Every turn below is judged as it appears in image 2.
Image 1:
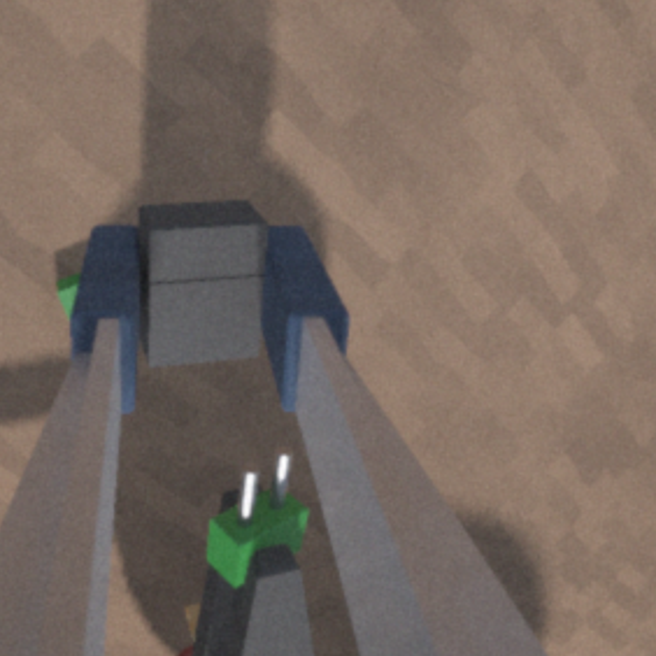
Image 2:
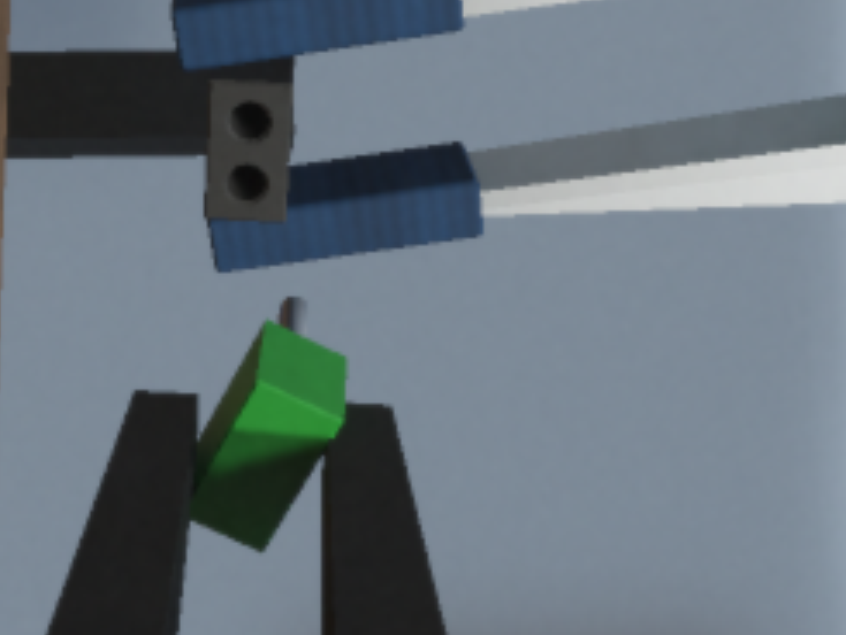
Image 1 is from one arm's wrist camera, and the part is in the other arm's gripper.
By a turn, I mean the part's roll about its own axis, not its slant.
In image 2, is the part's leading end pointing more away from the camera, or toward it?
away
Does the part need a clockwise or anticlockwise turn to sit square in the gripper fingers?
anticlockwise
